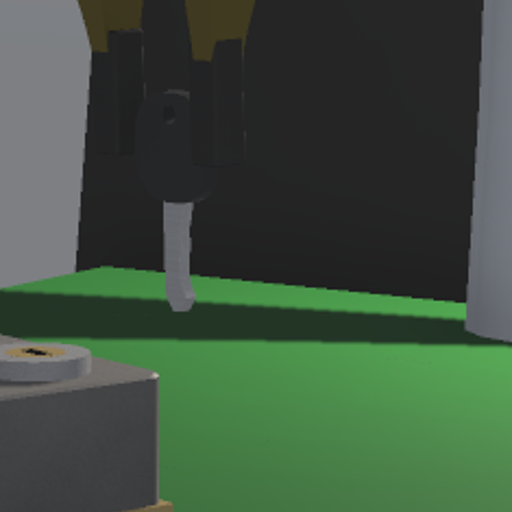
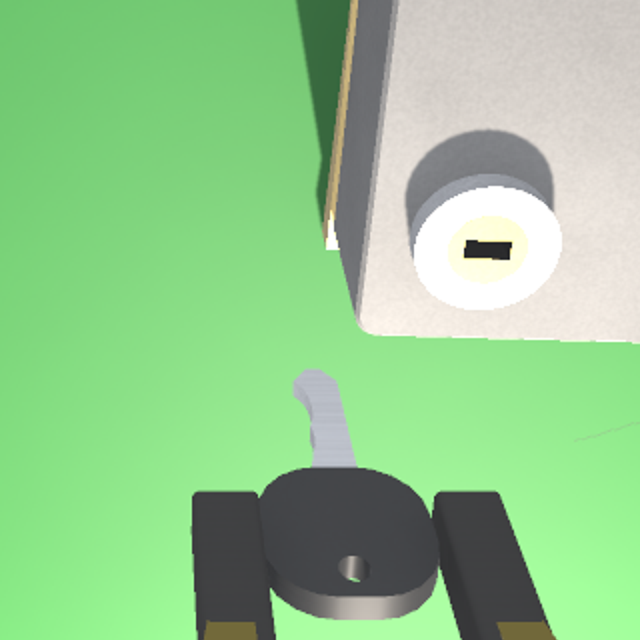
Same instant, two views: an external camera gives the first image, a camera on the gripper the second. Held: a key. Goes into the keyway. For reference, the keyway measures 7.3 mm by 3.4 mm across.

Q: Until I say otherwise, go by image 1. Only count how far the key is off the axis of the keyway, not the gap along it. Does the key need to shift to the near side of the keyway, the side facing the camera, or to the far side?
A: far
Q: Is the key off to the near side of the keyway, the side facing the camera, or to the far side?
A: near
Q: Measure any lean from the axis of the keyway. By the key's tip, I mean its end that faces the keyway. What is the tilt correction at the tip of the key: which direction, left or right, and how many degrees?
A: Left, 2°
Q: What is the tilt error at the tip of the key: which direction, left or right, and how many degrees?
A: Right, 2°
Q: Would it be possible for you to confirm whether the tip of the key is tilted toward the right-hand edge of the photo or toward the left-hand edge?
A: It is tilted toward the right-hand edge.
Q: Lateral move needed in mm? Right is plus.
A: -29.7 mm
